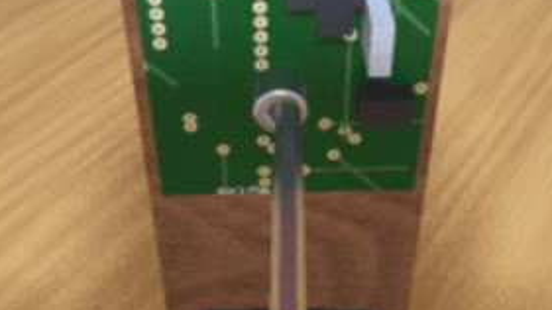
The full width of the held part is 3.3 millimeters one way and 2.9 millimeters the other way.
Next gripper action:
Tilt the held part's back end 2° to the right, pivoting on its tip. Shift the held part 1.0 mm to the left and 2.4 mm further from the camera. Then slide it straight in.
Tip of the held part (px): [288, 110]
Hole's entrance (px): [280, 114]
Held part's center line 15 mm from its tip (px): [288, 196]
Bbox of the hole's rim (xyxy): [267, 104, 293, 123]
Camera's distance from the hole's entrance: 10.2 cm
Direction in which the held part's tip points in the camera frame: [0.00, -0.64, 0.77]
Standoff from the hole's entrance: 2.4 mm
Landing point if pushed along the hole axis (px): [287, 98]
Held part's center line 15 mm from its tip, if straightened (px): [293, 194]
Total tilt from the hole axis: 2°
